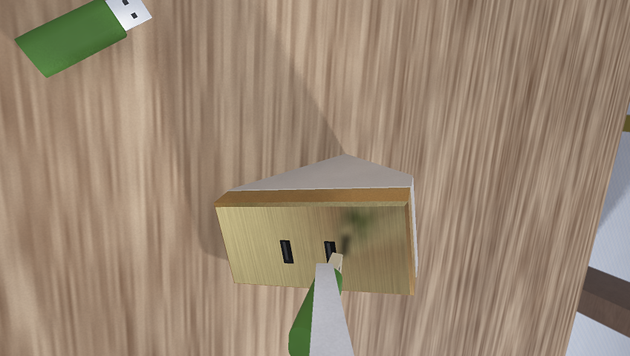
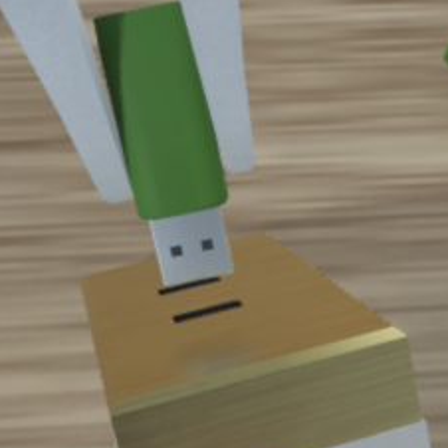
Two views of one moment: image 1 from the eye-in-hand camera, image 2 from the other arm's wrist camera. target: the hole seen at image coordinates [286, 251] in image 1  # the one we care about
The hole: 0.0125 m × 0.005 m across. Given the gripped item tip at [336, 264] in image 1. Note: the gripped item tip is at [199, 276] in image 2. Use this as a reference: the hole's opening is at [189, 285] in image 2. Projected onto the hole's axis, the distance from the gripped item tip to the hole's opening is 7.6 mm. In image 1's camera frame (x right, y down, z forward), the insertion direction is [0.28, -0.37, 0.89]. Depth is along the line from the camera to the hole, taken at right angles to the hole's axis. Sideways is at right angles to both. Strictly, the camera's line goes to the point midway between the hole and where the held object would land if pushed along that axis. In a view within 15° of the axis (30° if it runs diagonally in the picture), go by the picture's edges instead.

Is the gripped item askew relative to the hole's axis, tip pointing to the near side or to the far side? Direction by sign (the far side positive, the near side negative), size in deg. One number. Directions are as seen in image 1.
0
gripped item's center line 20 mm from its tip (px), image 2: [173, 162]
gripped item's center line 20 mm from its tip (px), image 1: [324, 295]
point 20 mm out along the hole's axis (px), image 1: [269, 278]
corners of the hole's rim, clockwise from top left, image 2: [157, 290], [217, 275], [221, 280], [160, 296]
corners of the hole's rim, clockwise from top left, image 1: [279, 239], [289, 240], [294, 263], [284, 263]
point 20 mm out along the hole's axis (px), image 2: [167, 187]
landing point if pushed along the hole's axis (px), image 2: [208, 318]
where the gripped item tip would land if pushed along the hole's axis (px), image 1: [340, 255]
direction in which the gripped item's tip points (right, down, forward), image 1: [0.28, -0.37, 0.89]
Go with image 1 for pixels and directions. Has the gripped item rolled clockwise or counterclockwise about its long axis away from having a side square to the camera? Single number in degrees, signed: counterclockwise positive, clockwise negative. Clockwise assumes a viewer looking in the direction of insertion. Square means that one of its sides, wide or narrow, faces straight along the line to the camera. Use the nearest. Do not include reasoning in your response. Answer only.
+14
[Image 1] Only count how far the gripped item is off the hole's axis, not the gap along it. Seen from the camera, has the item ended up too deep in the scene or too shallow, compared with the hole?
Too shallow
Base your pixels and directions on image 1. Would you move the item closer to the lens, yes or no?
No
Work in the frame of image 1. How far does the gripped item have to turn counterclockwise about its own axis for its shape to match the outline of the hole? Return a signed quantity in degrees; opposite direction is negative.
+11
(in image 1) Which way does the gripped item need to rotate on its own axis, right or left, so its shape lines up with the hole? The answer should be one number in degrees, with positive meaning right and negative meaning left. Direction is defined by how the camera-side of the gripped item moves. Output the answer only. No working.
-11
